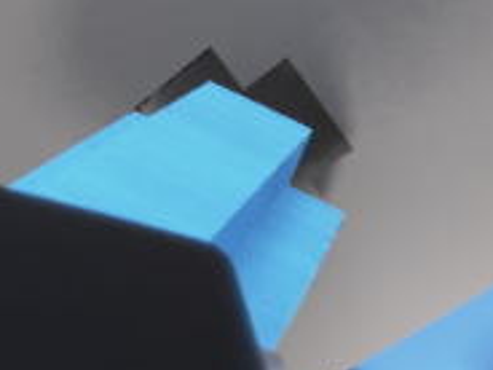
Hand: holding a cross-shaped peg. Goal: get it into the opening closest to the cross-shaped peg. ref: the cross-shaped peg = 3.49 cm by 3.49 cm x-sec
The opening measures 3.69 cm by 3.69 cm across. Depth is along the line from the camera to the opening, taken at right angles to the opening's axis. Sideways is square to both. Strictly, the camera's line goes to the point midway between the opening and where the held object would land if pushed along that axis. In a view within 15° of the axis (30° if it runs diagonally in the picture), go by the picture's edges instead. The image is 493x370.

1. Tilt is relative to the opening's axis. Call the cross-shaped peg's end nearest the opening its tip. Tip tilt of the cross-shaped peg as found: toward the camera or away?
As found, the tip is tilted 5° toward the camera.

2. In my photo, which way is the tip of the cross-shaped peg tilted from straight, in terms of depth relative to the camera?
Toward the camera

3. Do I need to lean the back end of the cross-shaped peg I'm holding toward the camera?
Yes.

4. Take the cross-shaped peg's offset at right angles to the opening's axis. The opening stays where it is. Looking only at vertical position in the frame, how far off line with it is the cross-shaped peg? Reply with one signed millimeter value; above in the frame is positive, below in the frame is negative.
-4.4 mm

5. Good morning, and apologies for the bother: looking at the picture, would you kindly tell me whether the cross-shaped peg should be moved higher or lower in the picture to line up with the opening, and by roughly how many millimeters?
Higher, by 4.4 mm

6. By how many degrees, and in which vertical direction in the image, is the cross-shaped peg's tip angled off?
6° up

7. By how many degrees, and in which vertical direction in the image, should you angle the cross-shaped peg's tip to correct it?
6° down

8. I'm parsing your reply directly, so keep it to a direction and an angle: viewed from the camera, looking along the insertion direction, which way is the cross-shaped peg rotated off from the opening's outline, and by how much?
counterclockwise 29°

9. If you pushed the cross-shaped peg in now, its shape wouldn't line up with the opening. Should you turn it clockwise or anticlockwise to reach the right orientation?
Turn it clockwise.
